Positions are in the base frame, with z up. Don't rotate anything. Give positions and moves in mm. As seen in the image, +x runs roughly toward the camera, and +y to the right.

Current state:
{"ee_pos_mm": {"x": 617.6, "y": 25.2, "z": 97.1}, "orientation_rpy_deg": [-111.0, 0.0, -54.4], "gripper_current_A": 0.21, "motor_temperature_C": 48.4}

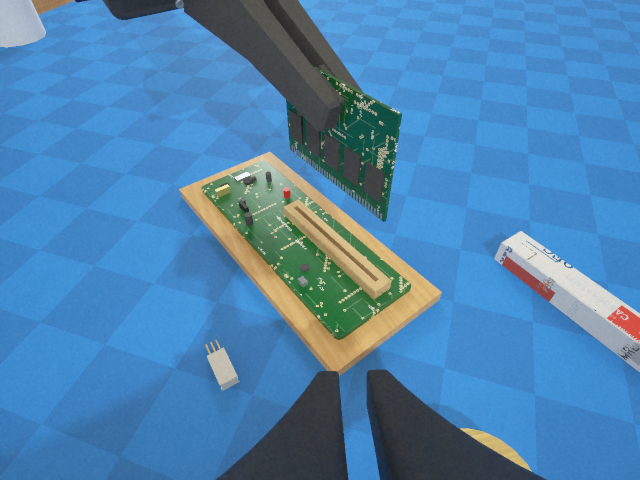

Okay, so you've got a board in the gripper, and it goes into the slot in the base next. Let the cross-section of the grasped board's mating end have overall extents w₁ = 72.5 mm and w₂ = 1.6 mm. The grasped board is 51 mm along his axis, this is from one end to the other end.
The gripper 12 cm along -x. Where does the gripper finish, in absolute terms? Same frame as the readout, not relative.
{"x": 497.6, "y": 25.2, "z": 97.1}
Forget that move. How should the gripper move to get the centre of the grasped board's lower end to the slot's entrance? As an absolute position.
{"x": 617.5, "y": 25.2, "z": 55.9}
